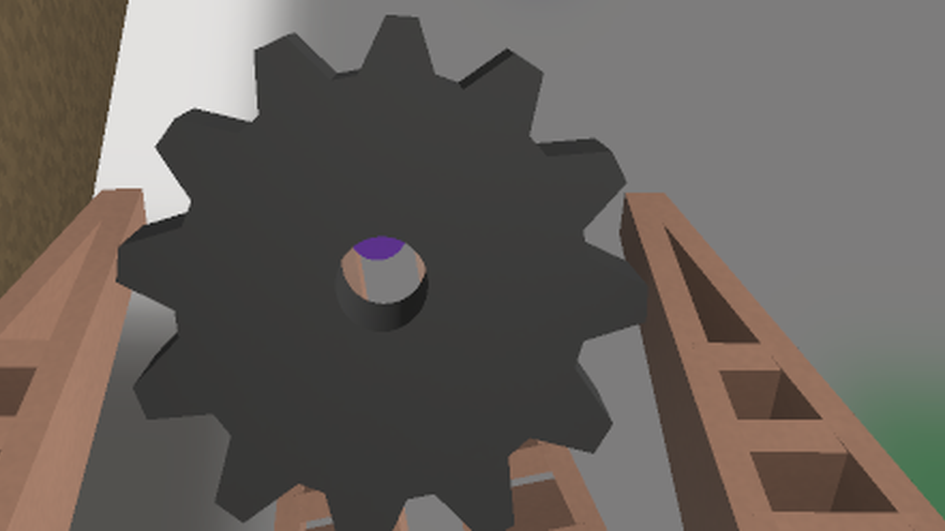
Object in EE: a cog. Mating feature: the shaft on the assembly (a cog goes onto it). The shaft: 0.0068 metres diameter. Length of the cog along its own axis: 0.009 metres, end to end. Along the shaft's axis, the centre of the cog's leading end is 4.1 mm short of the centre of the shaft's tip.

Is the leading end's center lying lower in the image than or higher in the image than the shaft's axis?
lower
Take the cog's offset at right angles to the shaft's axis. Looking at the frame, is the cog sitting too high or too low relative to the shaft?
Too low
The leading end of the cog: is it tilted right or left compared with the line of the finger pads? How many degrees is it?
0.7 deg right
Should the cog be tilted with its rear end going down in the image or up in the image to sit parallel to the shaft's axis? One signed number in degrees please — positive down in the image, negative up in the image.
-3.6
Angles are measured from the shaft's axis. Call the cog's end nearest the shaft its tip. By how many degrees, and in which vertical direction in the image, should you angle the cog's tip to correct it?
3.6° down
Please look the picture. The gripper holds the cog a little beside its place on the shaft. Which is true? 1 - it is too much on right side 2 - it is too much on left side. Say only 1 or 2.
1
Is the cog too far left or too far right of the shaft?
right
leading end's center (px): [384, 259]
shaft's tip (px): [377, 228]
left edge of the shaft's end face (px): [346, 228]
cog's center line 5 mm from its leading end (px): [383, 272]
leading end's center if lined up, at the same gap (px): [376, 234]
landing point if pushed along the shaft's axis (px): [384, 252]
